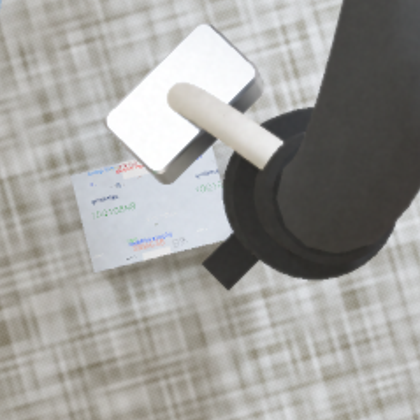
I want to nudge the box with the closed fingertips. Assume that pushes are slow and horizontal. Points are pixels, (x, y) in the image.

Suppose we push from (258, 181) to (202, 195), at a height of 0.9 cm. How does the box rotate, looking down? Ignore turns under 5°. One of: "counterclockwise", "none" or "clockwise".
none
